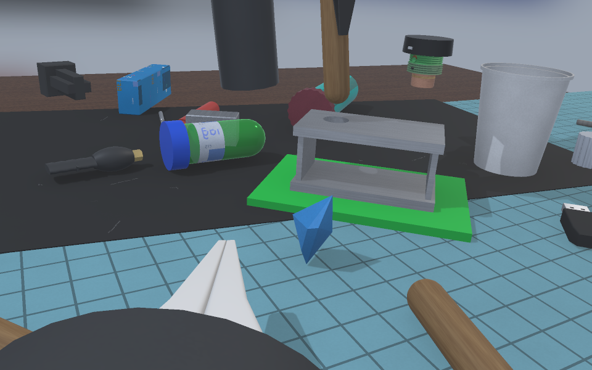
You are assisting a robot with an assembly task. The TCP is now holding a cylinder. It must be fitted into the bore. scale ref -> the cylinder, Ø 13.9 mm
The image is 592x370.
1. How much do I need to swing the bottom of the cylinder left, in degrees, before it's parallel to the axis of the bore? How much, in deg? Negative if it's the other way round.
7
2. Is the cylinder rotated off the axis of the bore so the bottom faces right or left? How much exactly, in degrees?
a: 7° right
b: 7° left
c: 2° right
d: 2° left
a
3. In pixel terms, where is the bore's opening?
[336, 119]
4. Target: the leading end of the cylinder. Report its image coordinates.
[337, 103]
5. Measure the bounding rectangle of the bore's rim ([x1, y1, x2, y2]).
[323, 116, 349, 123]
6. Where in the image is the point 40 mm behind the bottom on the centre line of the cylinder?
[334, 26]
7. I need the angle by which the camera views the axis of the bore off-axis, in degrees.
76°
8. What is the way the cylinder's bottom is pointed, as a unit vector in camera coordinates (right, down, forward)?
[0.06, 0.93, 0.36]
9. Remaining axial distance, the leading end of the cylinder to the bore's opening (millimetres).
9.0 mm
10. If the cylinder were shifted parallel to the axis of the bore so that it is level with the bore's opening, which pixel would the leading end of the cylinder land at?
[335, 119]
